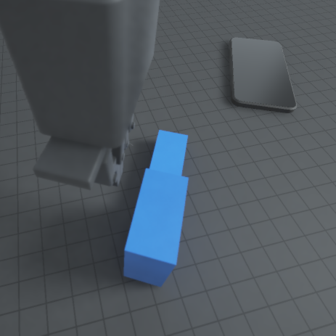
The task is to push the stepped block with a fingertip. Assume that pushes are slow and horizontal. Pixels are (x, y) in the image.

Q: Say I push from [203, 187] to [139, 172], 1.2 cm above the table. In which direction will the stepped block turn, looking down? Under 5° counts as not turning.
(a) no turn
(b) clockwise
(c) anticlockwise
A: c
